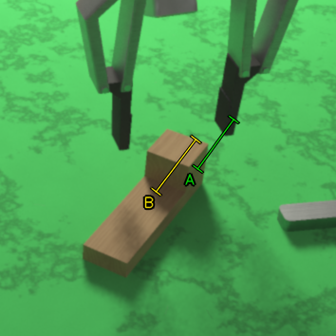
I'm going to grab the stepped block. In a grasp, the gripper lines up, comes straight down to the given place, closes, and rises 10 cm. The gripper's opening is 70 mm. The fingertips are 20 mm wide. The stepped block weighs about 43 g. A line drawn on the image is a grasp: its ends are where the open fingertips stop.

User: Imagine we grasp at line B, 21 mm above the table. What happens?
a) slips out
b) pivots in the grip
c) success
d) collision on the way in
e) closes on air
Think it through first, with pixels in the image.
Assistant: Open fingertips: (156, 191) and (195, 139)
Way in: clear.
The fingers overlap it by 14 mm from their tips.
Width at the pads: 31 mm
Once gripped, the pads press on it head-on.
Weight: about 43 g
Center of mass: (156, 194), 29 mm horizontally from the middle of where it's gripped
The pads can hold that.
Answer: c
